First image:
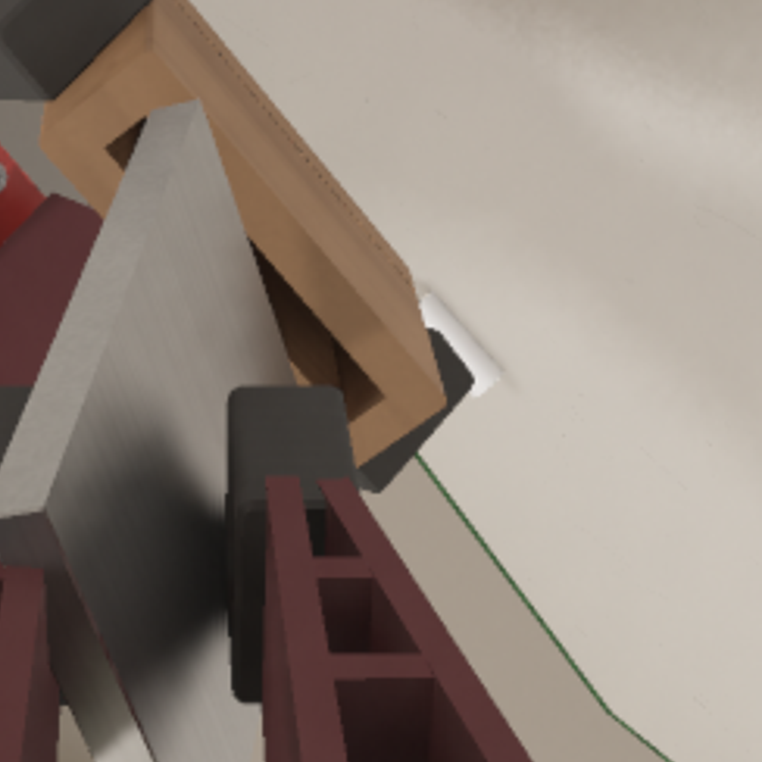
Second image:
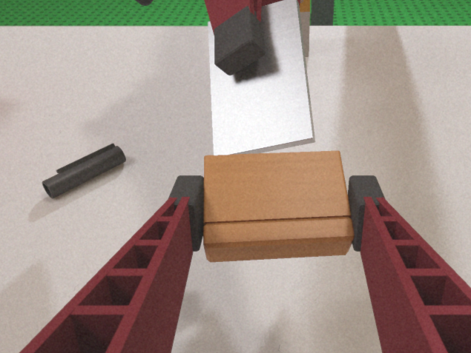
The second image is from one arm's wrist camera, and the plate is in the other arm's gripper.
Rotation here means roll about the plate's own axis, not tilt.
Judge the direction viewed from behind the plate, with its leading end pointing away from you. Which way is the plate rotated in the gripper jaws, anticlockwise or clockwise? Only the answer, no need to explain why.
Anticlockwise

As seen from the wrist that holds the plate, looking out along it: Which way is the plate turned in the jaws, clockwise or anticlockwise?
Anticlockwise

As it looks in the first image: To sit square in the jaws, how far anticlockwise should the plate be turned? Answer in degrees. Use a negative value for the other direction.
-19

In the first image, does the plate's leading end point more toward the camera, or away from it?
Away

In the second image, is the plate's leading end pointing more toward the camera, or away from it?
Toward
